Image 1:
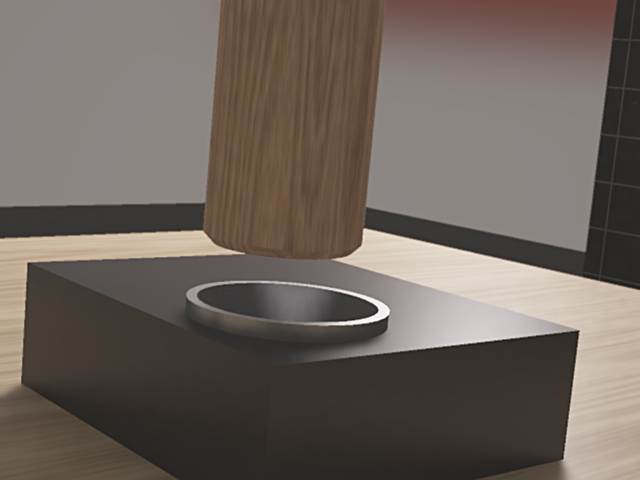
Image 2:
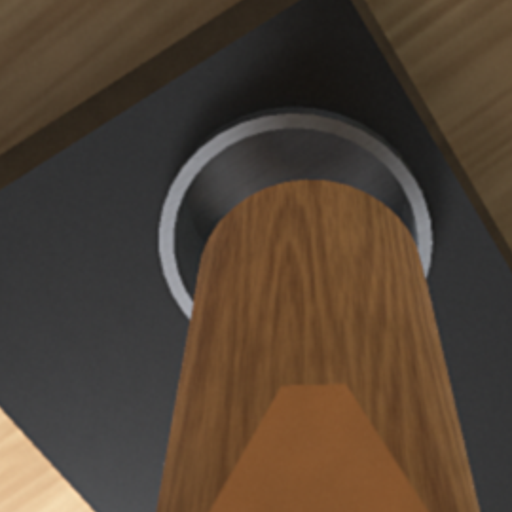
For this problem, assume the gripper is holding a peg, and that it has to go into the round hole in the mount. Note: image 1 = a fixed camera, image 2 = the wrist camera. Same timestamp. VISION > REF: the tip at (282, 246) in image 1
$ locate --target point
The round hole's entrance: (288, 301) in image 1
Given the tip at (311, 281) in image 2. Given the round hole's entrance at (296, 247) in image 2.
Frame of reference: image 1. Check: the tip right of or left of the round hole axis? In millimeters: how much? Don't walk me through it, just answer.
left, 2.1 mm
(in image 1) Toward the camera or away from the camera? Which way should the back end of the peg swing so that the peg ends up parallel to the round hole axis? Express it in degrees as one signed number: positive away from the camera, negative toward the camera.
0
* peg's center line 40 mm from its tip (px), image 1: (300, 41)
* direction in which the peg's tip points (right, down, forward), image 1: [-0.09, 0.98, 0.15]
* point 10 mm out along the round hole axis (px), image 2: (297, 275)
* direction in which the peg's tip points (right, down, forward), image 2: [-0.08, -0.49, 0.87]
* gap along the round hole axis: 10.7 mm
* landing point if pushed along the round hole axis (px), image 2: (310, 252)
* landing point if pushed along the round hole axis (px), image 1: (277, 299)
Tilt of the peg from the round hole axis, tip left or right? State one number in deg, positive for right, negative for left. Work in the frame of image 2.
0
